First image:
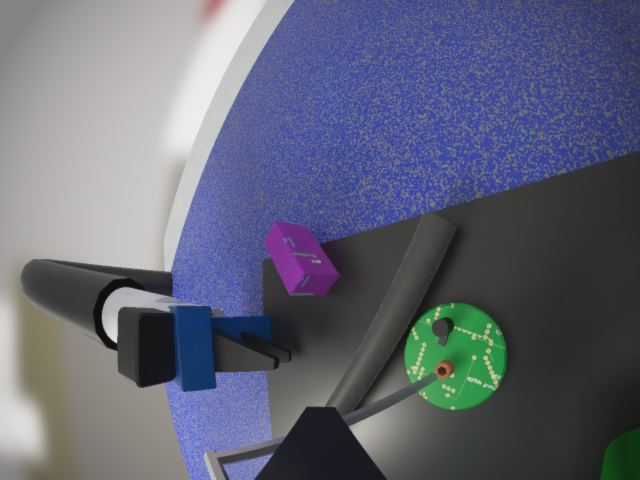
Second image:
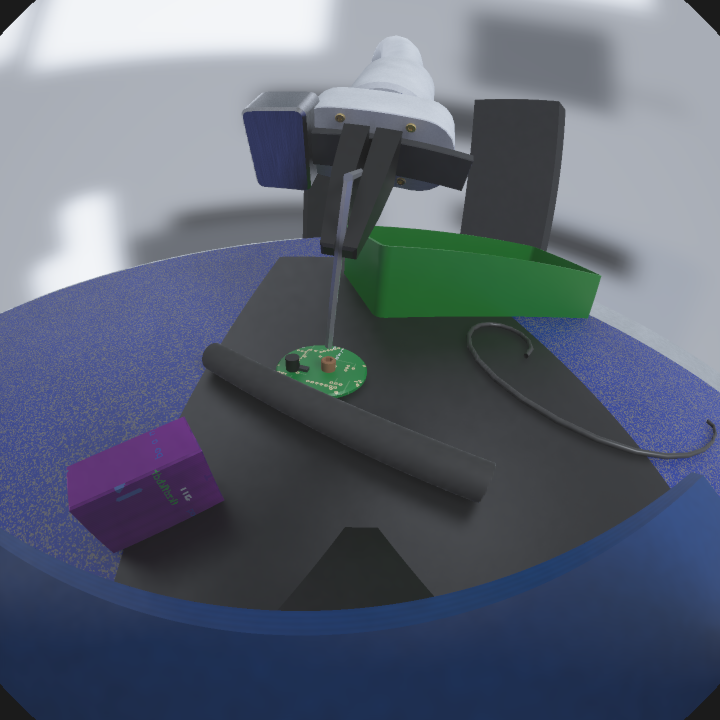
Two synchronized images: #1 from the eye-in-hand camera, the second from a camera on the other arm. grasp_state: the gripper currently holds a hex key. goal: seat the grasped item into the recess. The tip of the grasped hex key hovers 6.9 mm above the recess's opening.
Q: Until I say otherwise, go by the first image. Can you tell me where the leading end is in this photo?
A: (434, 376)
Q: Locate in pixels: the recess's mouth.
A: (441, 371)
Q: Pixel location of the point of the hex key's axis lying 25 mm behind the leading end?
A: (385, 403)
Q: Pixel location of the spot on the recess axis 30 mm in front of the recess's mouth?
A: (400, 398)
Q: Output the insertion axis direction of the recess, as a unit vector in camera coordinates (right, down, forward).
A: [0.75, 0.12, 0.65]
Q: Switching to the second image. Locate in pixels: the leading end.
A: (328, 346)
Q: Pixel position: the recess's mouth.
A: (328, 359)
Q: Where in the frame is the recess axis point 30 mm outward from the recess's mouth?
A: (329, 299)
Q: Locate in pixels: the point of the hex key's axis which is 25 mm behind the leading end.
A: (333, 299)
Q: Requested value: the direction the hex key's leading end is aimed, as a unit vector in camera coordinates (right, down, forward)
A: [-0.14, 0.75, 0.64]
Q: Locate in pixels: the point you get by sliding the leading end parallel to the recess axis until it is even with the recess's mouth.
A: (328, 359)
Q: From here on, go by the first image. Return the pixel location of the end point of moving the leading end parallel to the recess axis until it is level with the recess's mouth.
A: (441, 371)
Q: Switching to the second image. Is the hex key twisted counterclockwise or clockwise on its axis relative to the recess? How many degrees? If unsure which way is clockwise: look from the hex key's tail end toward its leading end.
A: Unclear from this view: somewhere between 4 degrees counterclockwise and 33 degrees counterclockwise. I'd look again from closer, or from another side.
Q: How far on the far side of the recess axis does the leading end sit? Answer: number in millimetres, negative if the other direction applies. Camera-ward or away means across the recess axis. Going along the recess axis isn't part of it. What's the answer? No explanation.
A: 0
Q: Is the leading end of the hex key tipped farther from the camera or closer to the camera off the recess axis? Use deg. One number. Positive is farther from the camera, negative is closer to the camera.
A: 9
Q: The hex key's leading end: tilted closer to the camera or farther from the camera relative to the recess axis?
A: farther
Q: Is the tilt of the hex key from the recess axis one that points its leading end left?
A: yes
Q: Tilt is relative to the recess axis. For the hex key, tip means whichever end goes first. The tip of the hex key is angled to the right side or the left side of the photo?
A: It is angled to the left side.
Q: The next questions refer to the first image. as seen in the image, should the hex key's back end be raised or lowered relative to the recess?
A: it should be raised.
